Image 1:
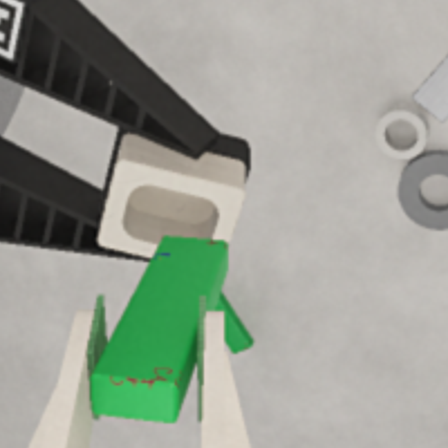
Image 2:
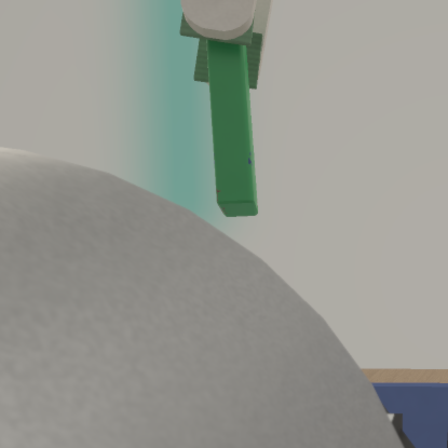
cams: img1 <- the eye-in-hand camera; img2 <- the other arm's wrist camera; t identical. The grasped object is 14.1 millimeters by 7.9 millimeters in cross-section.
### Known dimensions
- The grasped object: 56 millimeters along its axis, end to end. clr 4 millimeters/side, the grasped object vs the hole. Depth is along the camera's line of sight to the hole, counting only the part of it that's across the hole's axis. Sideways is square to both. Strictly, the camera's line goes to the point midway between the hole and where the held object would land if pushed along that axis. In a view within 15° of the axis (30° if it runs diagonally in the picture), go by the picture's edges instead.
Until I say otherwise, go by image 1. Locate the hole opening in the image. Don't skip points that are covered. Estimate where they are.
[170, 219]

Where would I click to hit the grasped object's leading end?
[195, 254]

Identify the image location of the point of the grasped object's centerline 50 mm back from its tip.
[141, 380]

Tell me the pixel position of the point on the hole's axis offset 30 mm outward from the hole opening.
[163, 293]

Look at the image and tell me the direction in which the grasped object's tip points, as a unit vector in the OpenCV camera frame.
[0.15, -0.23, 0.96]

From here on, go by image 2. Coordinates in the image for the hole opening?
[261, 319]

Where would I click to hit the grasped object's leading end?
[238, 210]

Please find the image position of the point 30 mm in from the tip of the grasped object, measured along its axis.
[230, 87]

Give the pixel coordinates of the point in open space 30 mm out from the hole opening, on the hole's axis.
[274, 190]

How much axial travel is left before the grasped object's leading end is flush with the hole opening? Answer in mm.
26.9 mm

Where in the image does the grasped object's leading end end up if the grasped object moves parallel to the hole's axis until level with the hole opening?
[225, 323]

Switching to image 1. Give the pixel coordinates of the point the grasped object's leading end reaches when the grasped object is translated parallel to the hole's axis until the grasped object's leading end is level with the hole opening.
[198, 190]

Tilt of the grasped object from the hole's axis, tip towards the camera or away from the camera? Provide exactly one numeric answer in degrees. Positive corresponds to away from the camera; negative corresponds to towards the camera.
8

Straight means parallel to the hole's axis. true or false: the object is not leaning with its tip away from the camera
false

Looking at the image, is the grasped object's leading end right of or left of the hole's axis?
right

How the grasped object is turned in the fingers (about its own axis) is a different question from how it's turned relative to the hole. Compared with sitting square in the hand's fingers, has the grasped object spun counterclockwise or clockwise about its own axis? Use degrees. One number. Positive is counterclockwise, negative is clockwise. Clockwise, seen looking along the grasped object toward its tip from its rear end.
-1

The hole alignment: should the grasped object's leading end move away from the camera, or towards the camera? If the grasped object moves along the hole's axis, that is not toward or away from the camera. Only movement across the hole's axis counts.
away

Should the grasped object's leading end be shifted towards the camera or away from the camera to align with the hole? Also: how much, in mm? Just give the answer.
away, 8.6 mm

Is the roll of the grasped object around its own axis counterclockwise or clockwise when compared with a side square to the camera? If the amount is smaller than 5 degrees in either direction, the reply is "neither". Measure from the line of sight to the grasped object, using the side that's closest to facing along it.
counterclockwise

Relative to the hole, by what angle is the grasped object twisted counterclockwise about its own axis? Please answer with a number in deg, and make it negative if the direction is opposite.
15

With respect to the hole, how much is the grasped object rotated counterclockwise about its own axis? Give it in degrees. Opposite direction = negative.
15
